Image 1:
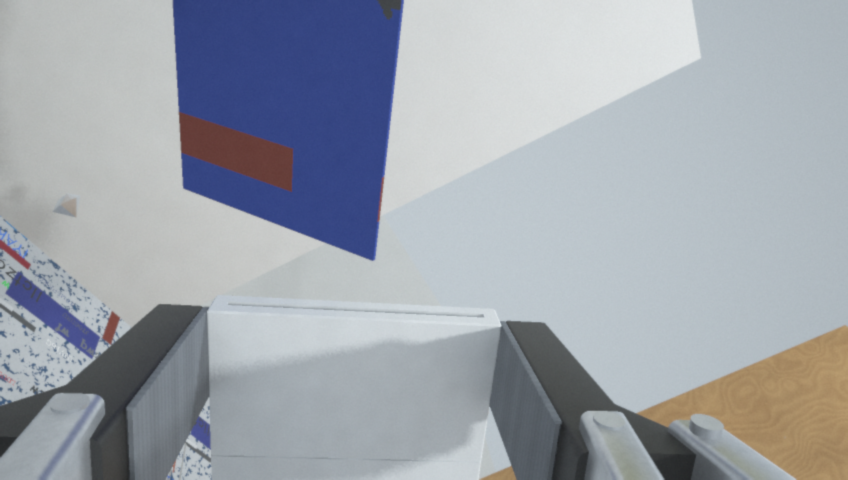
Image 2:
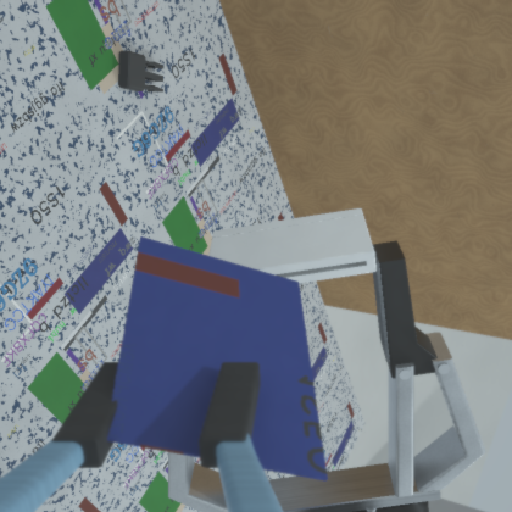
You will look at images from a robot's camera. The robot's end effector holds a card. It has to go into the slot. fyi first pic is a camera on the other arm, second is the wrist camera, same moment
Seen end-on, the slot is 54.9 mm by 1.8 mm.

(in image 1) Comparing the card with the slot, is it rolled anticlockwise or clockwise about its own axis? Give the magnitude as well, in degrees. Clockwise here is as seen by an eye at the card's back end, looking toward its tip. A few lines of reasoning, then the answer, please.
Across its tip, its midline runs from [188, 190] to [368, 258]
Matched to the slot, that would run from [155, 211] to [384, 232]
So it's rolled about 30° clockwise
Answer: Clockwise, 30°
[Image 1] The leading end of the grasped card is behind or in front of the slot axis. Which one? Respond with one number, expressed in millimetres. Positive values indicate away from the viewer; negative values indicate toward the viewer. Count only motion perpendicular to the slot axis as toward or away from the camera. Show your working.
Image 1: tip at [272, 222], slot at [358, 309]
Image 2: tip at [222, 260], slot at [290, 274]
Let g be the gap along the axis, d the offset away from image 1's camera, and s the offset to the right in image 1
s ≈ -19.2 mm
In image 1 it looks 18.7 mm out along the axis: 0.9 g + 0.44 d + 0.04 s = 18.7
In image 2 it looks -5.5 mm out along the axis: 0.44 g - 0.88 d - 0.18 s = -5.5
Solving: g = 13.4 mm, d = 16.9 mm
Answer: +16.9
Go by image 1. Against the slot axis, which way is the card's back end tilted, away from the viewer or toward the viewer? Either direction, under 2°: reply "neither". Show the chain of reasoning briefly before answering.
If it were straight, the card would be seen about 72° from end-on
It's seen about 63° from end-on
Its back end leans 72 - 63 = 9° toward the viewer, so its tip points away from the viewer
Answer: Toward
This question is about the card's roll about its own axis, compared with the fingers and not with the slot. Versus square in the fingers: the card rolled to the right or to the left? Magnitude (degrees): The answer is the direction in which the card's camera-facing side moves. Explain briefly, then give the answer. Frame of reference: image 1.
Across its tip, its midline runs from [188, 190] to [368, 258]
Square in the fingers, that would run from [161, 205] to [383, 239]
So it's rolled about 23° to the left
Answer: Left, 23°
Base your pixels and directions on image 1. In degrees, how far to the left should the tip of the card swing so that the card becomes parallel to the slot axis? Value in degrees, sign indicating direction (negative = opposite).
-1
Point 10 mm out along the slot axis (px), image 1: [360, 266]
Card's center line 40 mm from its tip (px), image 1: [276, 41]
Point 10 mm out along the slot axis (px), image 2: [291, 287]
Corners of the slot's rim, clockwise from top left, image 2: [216, 283], [364, 261], [365, 265], [217, 288]
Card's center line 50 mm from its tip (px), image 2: [222, 360]
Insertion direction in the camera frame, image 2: [-0.05, -0.55, 0.83]
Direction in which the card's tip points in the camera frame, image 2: [-0.10, -0.66, 0.74]
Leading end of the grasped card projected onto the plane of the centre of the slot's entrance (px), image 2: [225, 244]
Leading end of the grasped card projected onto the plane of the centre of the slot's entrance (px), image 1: [272, 276]
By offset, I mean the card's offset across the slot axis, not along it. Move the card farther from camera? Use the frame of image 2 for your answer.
Yes
